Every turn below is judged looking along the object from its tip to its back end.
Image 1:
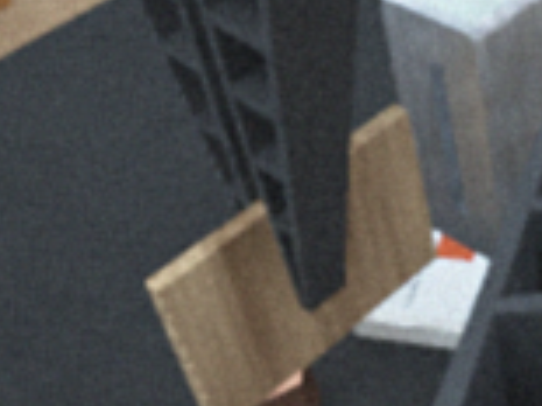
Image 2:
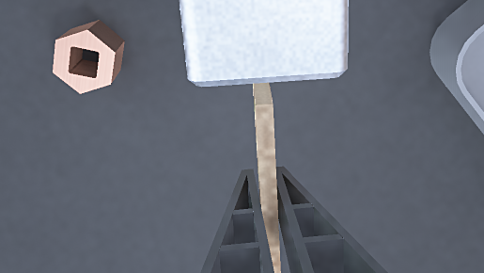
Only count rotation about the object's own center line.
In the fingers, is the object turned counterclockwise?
no

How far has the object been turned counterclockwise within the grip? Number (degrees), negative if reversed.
-3
